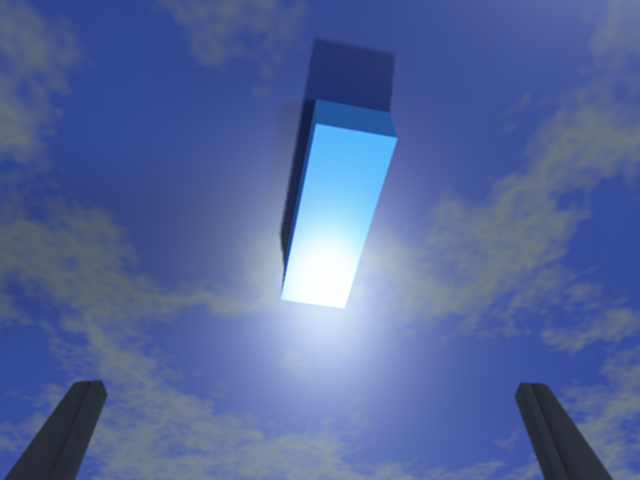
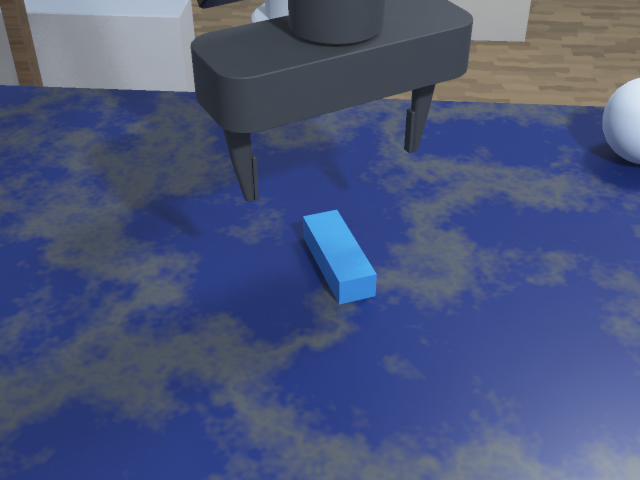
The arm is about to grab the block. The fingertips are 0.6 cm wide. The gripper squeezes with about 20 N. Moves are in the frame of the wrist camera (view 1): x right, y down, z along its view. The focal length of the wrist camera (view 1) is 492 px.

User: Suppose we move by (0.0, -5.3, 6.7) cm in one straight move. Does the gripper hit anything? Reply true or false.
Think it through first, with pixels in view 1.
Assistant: Path of the gripper's tip: (312, 387) to (313, 199)
Height above the table: 7.8 cm to -0.8 cm
After 7.8 cm, a finger hits the table at (169, 203).
Answer: true
